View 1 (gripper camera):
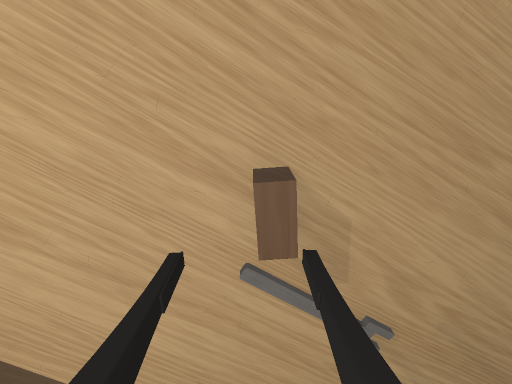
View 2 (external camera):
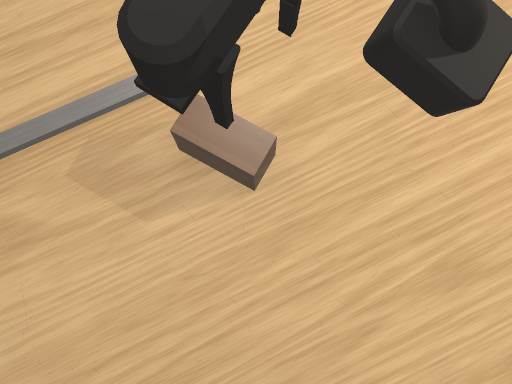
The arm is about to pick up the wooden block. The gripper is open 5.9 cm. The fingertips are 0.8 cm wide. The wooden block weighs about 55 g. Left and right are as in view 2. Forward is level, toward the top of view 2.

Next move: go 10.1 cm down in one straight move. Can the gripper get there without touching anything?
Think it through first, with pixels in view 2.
Path of the gripper's tip: (256, 74) to (257, 132)
Height above the table: 11.0 cm to 0.9 cm
After 6.5 cm, a finger hits the wooden block at (238, 154).
Answer: No.
